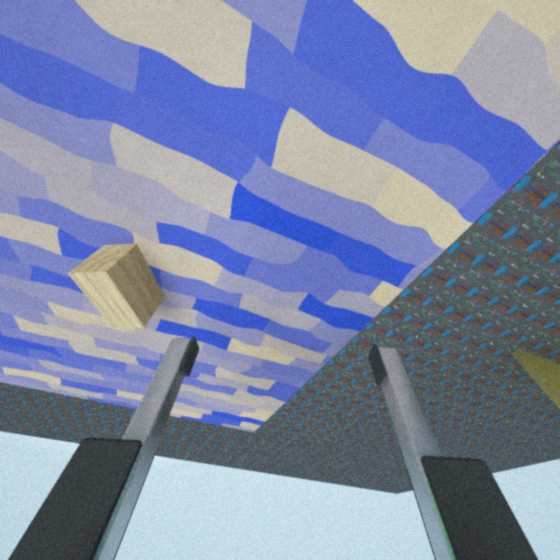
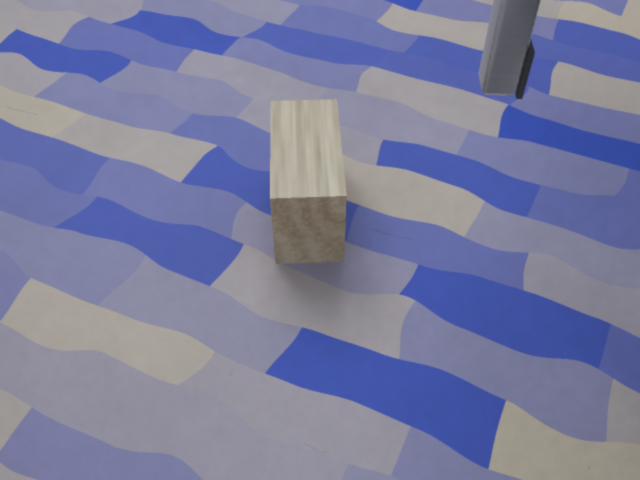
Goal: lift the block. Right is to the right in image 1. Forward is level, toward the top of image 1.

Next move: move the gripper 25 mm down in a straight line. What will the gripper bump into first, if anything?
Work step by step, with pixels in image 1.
Path of the gripper's tip: (283, 346) to (284, 310)
Height above the table: 53 mm to 29 mm
Nothing is in the way.
Answer: Nothing
